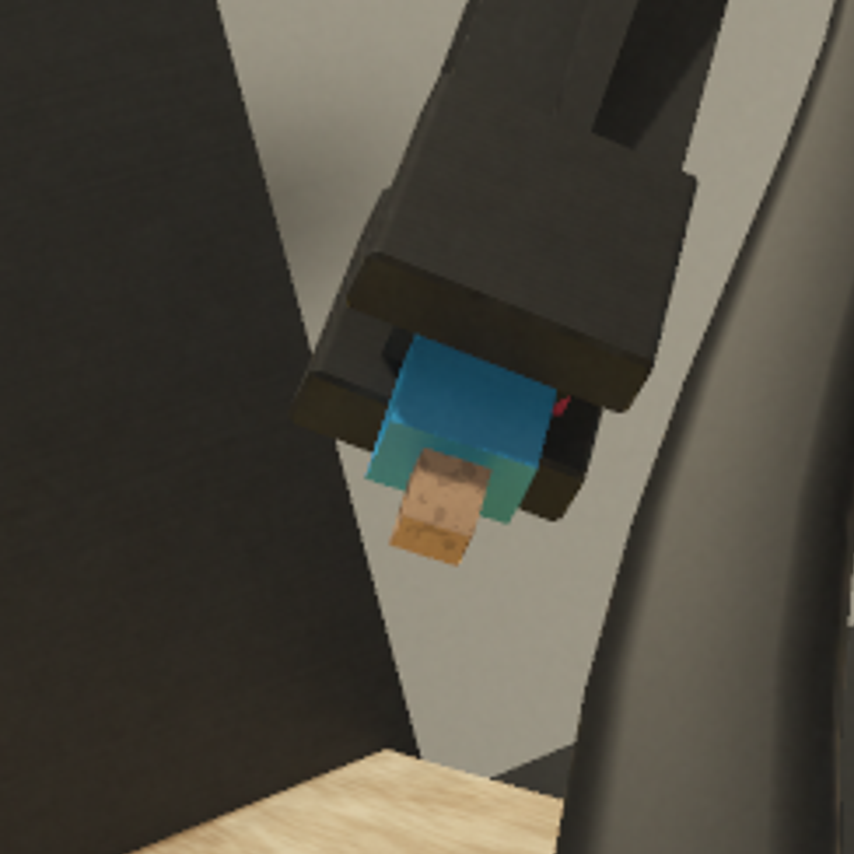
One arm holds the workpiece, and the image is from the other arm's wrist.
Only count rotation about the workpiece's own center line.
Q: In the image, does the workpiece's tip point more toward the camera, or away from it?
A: toward
